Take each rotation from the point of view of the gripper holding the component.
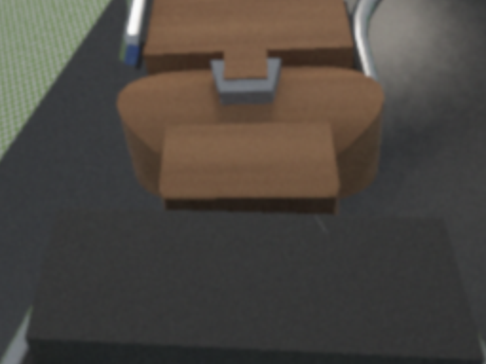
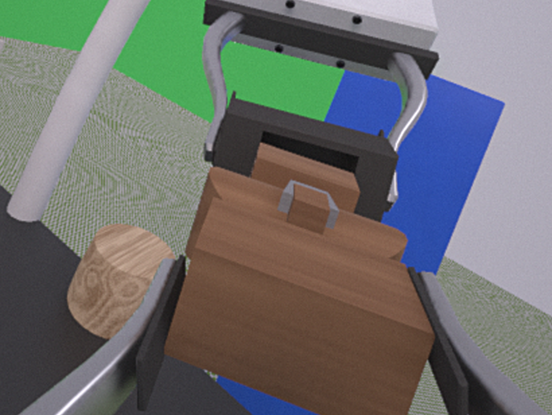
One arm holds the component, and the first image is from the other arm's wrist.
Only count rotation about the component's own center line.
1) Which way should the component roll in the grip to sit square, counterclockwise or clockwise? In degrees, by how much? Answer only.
18° counterclockwise

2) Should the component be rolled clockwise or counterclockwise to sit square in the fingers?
counterclockwise

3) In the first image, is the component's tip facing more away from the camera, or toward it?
toward
